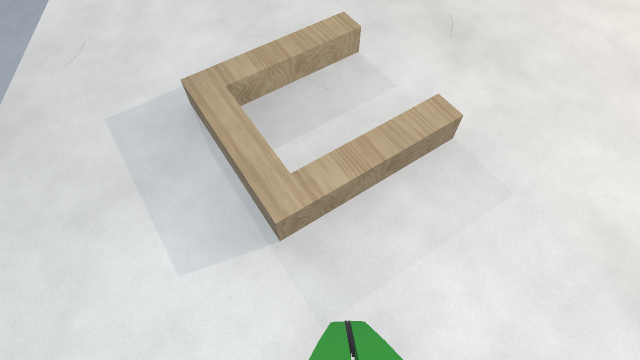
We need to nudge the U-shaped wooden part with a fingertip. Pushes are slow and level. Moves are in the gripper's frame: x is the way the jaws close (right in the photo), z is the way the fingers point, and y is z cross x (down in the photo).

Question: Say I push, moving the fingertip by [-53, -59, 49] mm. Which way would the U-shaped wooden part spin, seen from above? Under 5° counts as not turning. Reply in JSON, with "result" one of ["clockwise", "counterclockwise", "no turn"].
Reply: {"result": "clockwise"}

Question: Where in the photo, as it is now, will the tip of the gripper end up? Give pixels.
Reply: [230, 164]
